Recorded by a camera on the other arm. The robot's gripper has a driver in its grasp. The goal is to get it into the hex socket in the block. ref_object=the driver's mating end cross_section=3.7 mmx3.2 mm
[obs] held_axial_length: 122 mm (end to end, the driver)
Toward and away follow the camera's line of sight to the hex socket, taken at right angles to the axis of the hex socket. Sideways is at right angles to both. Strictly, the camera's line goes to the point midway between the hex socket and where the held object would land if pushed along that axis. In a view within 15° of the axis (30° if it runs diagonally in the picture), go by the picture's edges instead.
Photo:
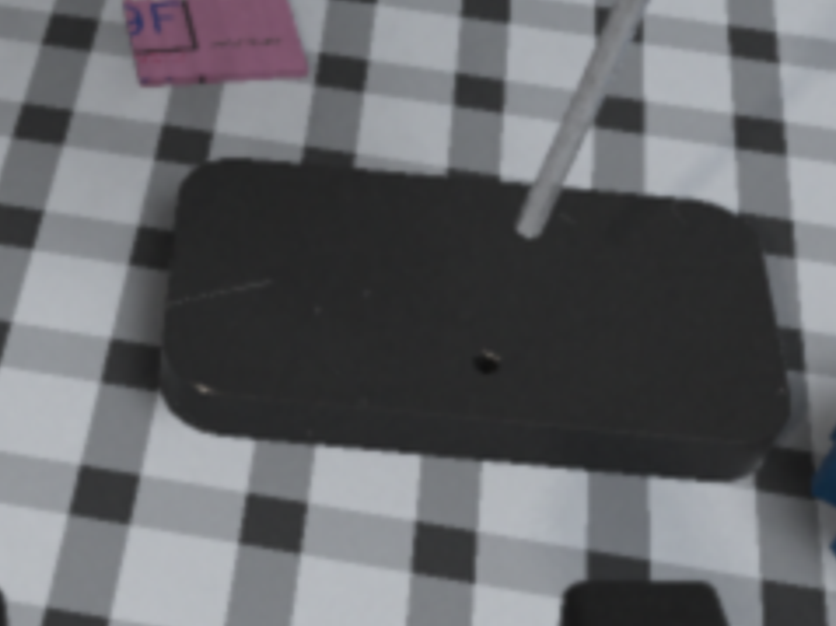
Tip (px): (526, 230)
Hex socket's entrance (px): (485, 363)
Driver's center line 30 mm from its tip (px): (608, 53)
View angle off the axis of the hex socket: 41.5°
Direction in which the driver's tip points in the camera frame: [-0.17, 0.65, 0.74]
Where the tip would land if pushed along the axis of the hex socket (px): (479, 370)
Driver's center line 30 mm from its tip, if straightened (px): (582, 63)
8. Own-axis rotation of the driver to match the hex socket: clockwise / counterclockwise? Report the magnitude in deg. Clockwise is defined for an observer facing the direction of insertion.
Unclear from this view: somewhere between 6.0° clockwise and 39.0° counterclockwise. I'd look again from closer, or from another side.
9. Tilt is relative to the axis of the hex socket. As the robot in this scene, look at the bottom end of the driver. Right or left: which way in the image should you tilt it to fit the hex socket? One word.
right
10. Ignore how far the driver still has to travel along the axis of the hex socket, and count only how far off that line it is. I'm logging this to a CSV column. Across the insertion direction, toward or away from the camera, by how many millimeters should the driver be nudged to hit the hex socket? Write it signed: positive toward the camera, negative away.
-2
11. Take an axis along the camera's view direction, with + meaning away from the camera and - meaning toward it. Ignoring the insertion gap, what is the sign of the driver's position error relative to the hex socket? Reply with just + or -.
-
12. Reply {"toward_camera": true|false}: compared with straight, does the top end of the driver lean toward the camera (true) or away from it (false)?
{"toward_camera": false}
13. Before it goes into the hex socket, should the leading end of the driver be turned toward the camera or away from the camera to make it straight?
away
